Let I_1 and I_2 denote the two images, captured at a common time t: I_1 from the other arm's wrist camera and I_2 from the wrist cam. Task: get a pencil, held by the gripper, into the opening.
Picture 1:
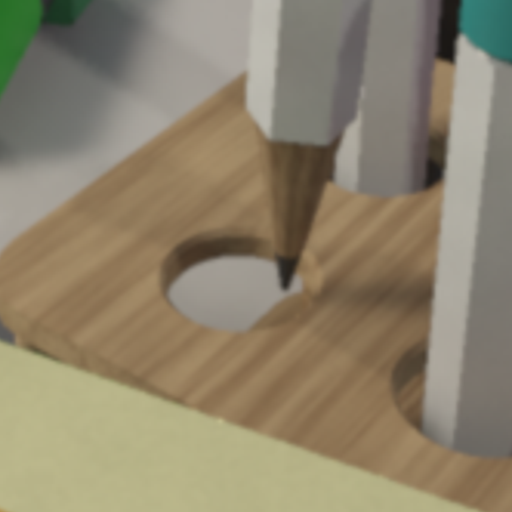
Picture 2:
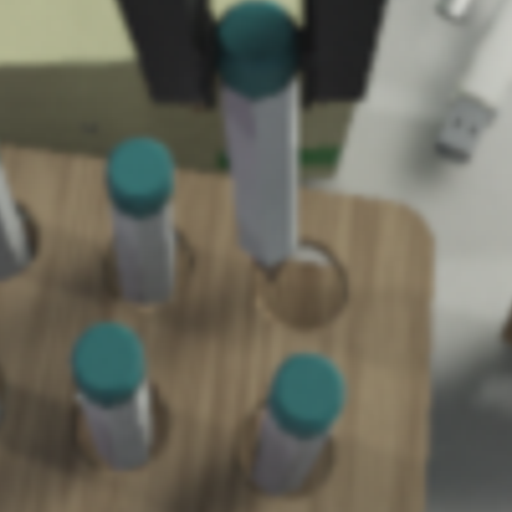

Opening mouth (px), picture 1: (240, 276)
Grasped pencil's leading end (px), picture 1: (285, 287)
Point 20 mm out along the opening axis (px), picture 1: (240, 115)
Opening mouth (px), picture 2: (301, 284)
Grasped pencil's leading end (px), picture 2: (271, 281)
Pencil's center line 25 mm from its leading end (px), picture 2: (268, 230)
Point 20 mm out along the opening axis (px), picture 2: (310, 250)
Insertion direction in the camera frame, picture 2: [0.02, 0.50, 0.87]
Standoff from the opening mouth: 0.8 mm
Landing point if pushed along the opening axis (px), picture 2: (271, 283)
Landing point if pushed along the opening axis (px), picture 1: (284, 293)
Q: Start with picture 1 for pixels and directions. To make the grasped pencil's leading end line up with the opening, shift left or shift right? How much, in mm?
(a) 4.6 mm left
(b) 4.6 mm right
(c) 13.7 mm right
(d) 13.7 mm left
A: a
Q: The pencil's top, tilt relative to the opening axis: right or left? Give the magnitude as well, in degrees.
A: 3° right
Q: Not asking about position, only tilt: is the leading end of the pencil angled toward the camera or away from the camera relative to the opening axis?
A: Away
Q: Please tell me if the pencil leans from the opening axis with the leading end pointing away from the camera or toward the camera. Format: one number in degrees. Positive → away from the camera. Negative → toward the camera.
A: 5
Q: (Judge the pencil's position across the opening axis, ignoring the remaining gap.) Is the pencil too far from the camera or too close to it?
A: Too close to the camera, by 2.5 mm.
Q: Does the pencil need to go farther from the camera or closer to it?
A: Farther from the camera, by 2.5 mm.
